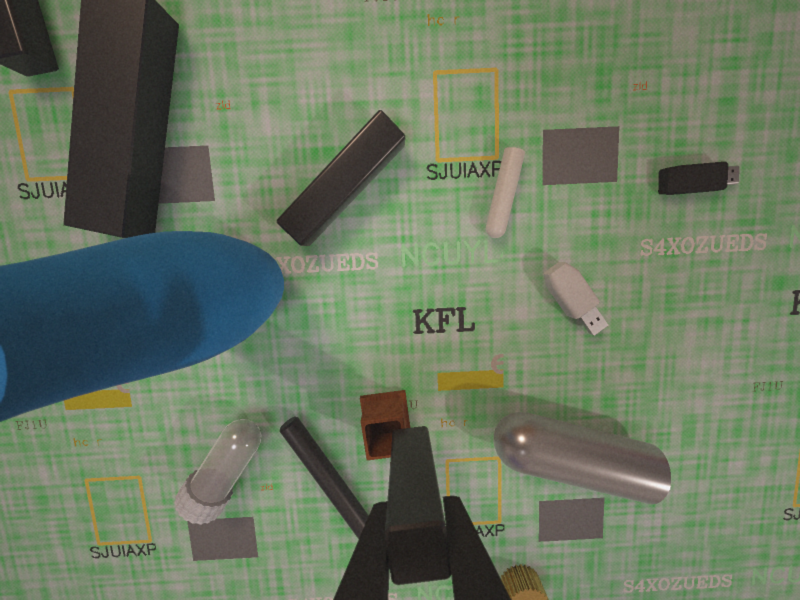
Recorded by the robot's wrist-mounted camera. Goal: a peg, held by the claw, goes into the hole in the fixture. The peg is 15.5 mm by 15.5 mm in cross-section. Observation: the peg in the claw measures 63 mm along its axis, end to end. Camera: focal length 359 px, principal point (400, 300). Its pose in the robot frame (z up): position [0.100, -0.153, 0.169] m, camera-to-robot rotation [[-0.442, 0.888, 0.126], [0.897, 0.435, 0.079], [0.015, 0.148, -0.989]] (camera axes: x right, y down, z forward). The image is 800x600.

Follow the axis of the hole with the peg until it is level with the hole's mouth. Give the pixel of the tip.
(411, 440)

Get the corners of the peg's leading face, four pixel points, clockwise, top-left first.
(393, 430), (426, 426), (430, 458), (398, 462)

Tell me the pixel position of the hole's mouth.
(384, 439)

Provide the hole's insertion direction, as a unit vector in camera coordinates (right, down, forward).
[-0.01, -0.15, 0.99]

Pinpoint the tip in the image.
(412, 444)

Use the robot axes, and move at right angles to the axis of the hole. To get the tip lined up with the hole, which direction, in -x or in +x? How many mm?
5 mm +x

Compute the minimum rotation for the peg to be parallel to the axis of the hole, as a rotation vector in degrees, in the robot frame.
[-4, 5, 0]

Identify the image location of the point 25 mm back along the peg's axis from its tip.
(413, 475)

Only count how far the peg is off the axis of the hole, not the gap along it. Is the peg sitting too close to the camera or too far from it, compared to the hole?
Too far

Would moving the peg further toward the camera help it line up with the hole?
Yes

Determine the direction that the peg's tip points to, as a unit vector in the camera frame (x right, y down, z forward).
[0.01, -0.03, 1.00]

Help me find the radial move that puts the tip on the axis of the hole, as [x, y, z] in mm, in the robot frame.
[4.7, -10.9, 0.0]

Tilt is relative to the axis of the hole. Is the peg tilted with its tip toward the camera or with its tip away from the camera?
It's tilted 6.6° with its tip away from the camera.

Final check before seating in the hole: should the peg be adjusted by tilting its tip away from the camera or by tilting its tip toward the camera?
It should be adjusted by tilting its tip 6.6° toward the camera.
